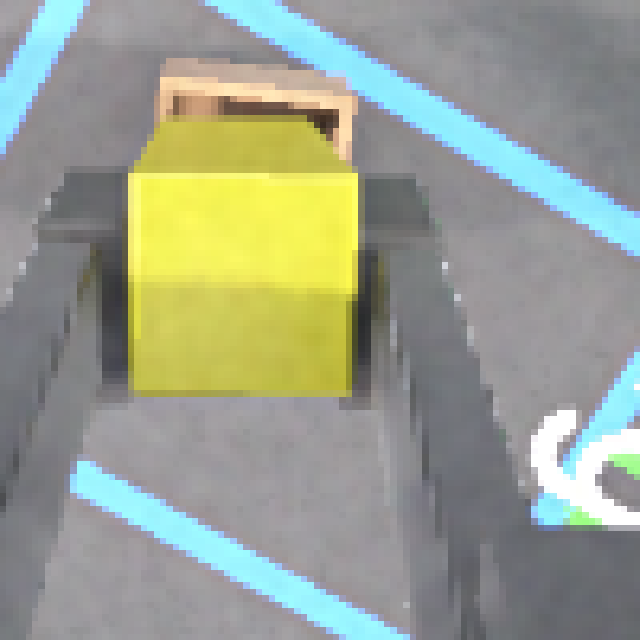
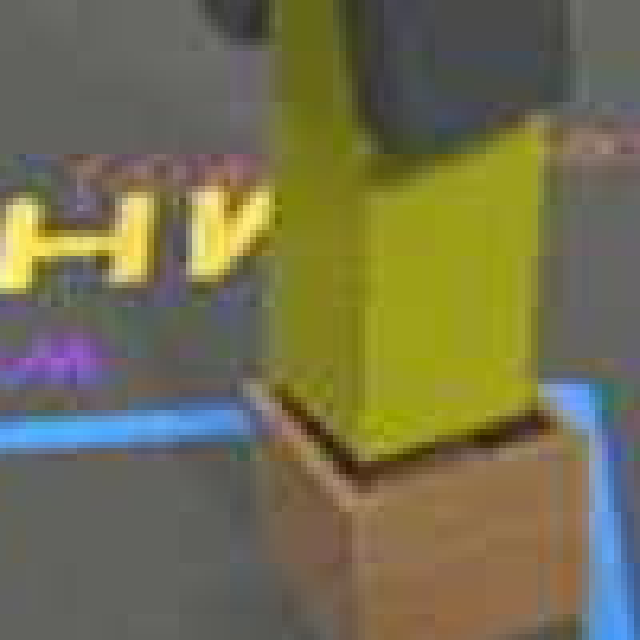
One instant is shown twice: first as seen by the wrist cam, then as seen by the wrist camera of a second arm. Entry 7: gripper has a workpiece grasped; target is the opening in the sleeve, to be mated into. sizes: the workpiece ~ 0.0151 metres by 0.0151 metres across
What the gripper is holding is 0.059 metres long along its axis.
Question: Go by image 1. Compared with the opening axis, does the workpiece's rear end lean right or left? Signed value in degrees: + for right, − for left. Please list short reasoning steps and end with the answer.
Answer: Leading end at (234, 189)
50 mm back along its center line: (241, 265)
If it were straight, that would be at (226, 327)
The difference has a component of 14.8 px right
At about 13.69 px/mm, that's 14.8 / 13.69 = 1.1 mm
Its rear end leans asin(1.1 / 50) = 1° that way, so its leading end points left
Answer: 1
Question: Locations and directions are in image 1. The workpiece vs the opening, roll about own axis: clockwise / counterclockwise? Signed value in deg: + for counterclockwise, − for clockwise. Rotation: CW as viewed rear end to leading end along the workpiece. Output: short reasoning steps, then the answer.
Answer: Across its leading end, its midline runs from (162, 188) to (306, 190)
Matched to the opening, that would run from (162, 182) to (305, 197)
So it's rolled about 5° counterclockwise
Answer: 5
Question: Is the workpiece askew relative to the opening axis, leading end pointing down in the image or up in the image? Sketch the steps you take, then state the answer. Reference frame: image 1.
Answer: Leading end at (234, 189)
50 mm back along its center line: (241, 265)
If it were straight, that would be at (226, 327)
The difference has a component of 61.3 px up in the image
At about 13.21 px/mm, that's 61.3 / 13.21 = 4.6 mm
Its rear end leans asin(4.6 / 50) = 5° that way, so its leading end points down in the image
Answer: down
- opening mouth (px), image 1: (247, 182)
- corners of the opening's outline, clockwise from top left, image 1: (173, 91), (339, 109), (320, 270), (156, 253)
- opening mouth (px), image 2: (412, 409)
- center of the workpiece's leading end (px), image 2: (395, 395)
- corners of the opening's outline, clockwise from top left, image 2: (267, 390), (460, 329), (561, 430), (359, 498)
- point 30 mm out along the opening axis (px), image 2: (388, 74)
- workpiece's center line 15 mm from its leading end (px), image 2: (401, 230)
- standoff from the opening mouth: 1.0 mm
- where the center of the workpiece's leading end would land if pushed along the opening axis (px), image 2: (396, 405)
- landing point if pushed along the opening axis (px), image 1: (234, 187)
